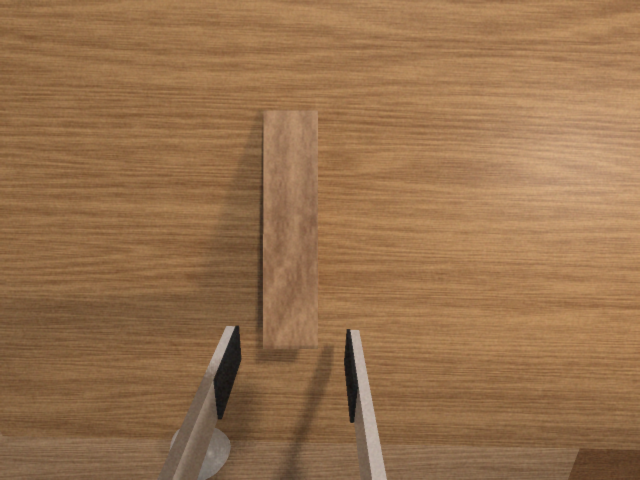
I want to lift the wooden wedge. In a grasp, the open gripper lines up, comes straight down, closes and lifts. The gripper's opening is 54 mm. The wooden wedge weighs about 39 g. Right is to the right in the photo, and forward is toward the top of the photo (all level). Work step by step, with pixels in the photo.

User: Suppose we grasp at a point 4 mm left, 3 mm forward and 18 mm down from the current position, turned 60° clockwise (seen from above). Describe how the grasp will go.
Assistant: Open fingertips: (263, 281) and (311, 352)
Their height above the table: 15 mm
Way in: a finger hits the wooden wedge at (263, 299).
Answer: A finger hits the wooden wedge on the way in.
